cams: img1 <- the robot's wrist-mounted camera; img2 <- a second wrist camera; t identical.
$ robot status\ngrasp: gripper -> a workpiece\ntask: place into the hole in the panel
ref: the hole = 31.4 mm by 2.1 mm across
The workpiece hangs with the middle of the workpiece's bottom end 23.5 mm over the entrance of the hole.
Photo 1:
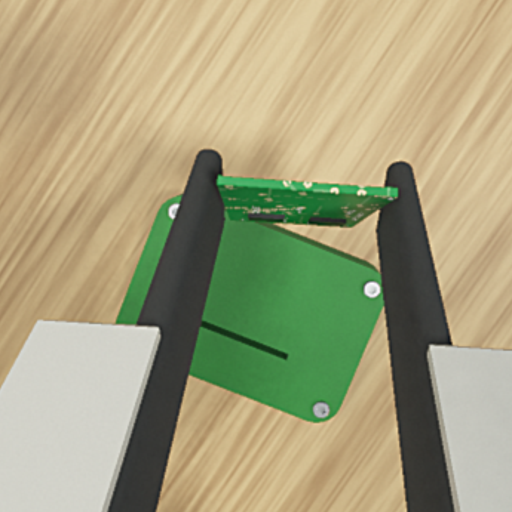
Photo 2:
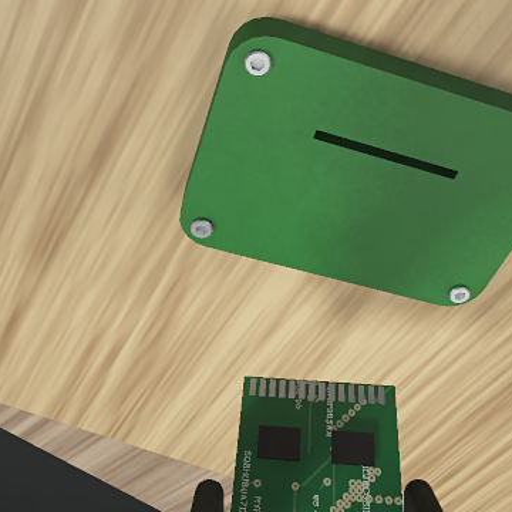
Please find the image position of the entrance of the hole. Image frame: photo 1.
(239, 338)

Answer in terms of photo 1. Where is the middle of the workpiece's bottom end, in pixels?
(291, 221)

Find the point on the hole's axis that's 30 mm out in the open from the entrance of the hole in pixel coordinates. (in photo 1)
(225, 383)

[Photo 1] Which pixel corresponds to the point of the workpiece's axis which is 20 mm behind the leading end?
(297, 209)

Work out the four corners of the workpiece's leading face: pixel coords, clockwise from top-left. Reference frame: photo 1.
(230, 214), (351, 222), (351, 228), (230, 220)

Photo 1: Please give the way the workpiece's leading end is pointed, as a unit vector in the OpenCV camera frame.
[-0.08, 0.21, 0.97]

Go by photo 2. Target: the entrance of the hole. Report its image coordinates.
(387, 155)

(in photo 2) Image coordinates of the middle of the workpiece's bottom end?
(318, 382)

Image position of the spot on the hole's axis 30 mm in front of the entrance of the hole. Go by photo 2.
(417, 251)

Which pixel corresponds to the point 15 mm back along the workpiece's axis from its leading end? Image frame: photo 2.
(317, 459)

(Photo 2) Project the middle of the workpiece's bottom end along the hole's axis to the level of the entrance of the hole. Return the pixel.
(312, 300)

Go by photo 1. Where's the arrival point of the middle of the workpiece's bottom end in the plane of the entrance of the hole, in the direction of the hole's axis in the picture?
(293, 209)

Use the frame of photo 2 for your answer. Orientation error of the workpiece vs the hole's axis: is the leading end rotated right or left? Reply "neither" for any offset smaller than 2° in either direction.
right

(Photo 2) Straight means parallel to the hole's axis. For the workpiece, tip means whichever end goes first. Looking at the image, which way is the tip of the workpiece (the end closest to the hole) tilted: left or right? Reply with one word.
right

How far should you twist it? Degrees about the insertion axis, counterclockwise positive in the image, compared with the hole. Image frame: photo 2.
-18

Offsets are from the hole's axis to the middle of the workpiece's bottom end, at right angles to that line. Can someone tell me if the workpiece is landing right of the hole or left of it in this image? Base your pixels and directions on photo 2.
It's landing left of it.

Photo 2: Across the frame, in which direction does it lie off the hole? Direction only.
left

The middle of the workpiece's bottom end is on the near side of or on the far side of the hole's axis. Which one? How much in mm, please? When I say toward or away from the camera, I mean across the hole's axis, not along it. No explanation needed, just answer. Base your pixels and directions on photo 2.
far side, 36.9 mm

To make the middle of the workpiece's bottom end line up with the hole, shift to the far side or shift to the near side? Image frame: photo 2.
near side

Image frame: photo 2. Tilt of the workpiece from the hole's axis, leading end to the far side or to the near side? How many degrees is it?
near side, 15°

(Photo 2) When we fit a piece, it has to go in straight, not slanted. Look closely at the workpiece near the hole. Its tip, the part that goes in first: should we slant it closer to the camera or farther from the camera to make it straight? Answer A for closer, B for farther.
B

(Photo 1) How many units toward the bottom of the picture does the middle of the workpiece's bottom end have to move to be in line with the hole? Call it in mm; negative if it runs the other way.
+39.4

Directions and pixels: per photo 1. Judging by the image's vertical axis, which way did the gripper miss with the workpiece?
Up
